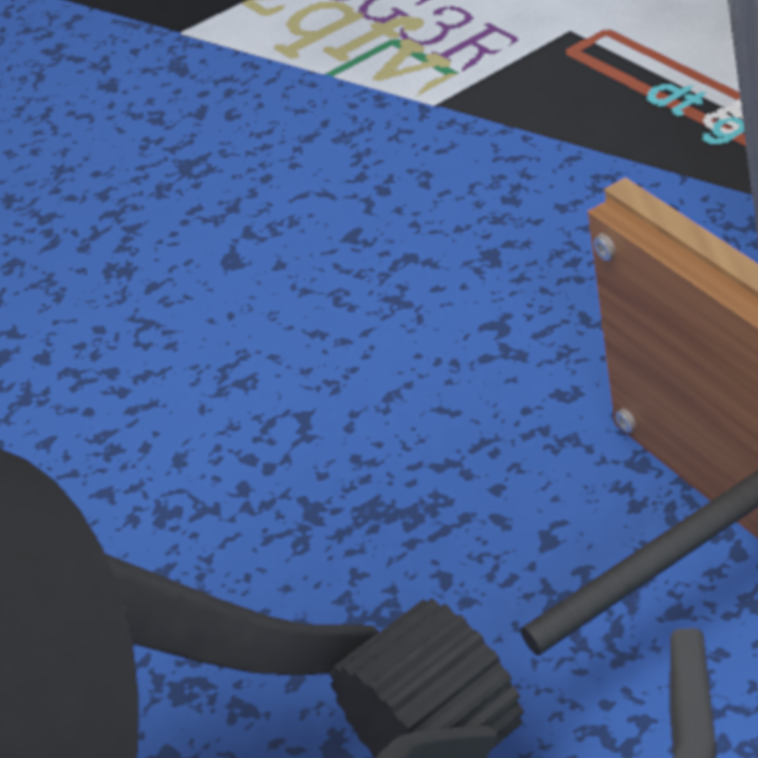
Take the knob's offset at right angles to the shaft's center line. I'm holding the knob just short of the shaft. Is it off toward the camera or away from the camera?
It's off away from the camera.
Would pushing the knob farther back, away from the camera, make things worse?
Yes
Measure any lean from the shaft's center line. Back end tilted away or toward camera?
toward
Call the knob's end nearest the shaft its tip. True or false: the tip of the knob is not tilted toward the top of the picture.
False
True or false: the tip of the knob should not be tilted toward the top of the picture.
True
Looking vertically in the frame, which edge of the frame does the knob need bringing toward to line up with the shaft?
The bottom edge
